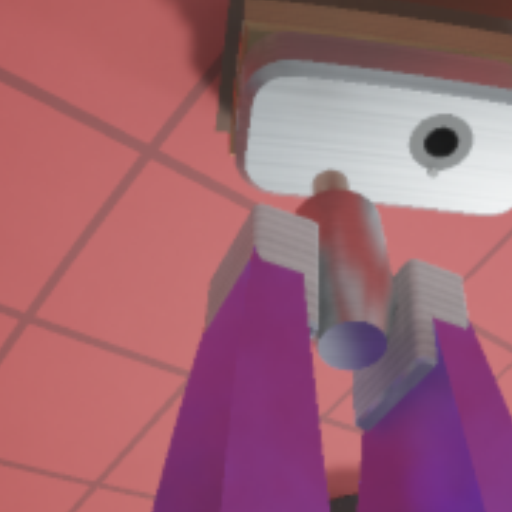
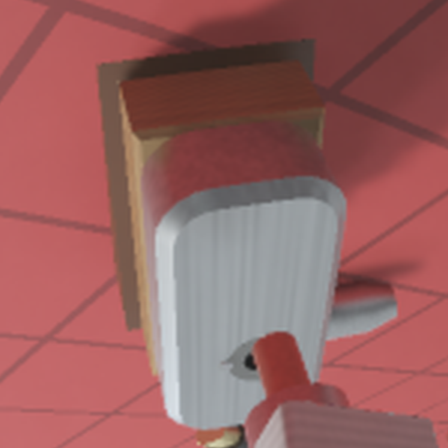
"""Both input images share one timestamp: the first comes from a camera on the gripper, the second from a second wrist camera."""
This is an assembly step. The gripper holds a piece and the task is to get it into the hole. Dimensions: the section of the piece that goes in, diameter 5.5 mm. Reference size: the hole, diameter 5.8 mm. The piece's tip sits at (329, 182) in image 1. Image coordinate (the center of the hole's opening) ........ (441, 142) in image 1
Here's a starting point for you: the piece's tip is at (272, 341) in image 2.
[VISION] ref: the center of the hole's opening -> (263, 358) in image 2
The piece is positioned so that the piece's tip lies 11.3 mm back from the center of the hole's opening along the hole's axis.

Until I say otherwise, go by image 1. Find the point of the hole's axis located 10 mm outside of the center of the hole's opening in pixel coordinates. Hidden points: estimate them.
(453, 176)
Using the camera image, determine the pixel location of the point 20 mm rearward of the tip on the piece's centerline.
(341, 268)
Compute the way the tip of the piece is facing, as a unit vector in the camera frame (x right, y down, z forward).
[-0.06, -0.67, 0.74]
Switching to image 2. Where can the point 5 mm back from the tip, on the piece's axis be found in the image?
(283, 373)
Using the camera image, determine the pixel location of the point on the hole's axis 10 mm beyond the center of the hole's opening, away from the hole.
(280, 414)
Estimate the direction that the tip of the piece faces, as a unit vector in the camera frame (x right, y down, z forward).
[-0.14, -0.76, 0.64]
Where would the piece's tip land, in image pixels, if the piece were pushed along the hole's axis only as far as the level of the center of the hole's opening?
(250, 273)
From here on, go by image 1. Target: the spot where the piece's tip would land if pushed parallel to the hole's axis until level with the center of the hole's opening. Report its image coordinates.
(324, 143)
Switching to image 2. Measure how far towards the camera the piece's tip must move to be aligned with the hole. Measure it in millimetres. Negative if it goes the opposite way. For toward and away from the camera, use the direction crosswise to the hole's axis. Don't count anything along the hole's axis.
-18.8
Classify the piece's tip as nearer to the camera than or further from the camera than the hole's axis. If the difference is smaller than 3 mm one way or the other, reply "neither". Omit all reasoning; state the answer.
Nearer
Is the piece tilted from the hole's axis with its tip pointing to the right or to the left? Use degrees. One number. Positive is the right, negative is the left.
0
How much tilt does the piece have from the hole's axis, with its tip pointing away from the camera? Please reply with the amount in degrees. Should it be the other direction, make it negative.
0
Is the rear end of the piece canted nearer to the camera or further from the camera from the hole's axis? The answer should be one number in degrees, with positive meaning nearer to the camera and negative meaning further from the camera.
0
